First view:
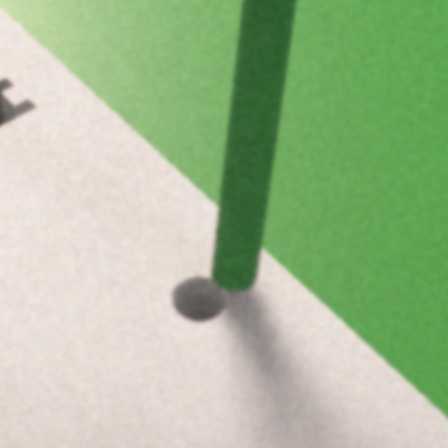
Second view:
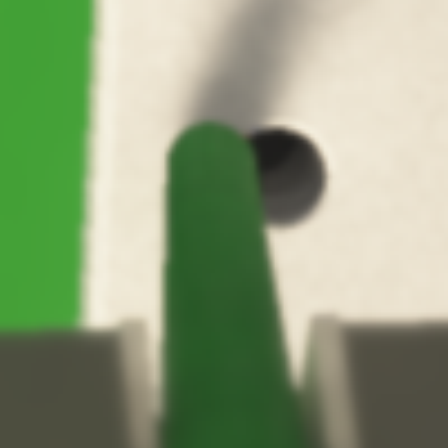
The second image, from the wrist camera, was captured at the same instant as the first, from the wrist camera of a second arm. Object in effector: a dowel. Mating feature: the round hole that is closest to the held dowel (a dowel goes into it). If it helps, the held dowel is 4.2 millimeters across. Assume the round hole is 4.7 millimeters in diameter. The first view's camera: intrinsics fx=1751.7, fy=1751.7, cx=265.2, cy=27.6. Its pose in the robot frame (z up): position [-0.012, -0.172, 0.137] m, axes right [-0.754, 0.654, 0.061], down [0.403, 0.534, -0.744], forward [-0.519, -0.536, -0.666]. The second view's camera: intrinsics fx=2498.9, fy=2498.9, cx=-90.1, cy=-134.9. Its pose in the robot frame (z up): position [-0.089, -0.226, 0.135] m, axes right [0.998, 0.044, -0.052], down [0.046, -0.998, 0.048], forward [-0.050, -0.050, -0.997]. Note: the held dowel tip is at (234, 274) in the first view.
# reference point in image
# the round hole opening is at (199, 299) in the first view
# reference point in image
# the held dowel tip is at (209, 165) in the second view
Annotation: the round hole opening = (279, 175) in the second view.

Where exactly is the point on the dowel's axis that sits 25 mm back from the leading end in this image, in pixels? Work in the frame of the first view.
(262, 58)

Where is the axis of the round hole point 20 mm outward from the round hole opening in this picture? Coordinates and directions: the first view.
(208, 138)

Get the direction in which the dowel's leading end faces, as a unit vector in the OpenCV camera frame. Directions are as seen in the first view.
[-0.10, 0.77, 0.63]

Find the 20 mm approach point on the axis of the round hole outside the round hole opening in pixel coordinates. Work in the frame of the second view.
(327, 263)

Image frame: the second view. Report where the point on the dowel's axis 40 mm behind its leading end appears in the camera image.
(226, 384)

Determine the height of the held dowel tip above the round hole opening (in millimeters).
1.4 mm

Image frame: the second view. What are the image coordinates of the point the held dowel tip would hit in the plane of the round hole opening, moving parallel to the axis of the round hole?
(207, 160)

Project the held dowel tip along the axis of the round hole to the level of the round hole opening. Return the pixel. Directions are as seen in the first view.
(233, 284)

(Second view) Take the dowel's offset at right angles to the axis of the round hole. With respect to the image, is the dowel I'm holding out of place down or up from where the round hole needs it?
up

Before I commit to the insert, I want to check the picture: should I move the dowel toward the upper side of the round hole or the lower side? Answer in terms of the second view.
Move it toward the lower side in the picture.

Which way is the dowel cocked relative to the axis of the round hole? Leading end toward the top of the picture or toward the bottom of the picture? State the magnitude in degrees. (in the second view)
0°

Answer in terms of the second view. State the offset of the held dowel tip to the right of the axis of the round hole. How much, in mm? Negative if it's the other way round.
-3.3

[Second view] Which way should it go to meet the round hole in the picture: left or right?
Right

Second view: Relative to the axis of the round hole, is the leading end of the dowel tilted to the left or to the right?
Right

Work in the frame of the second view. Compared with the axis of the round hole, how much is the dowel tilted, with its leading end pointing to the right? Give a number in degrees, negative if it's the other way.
3

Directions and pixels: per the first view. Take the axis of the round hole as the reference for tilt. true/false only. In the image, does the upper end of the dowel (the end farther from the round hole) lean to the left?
false

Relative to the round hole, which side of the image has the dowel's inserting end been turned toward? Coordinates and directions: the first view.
Left
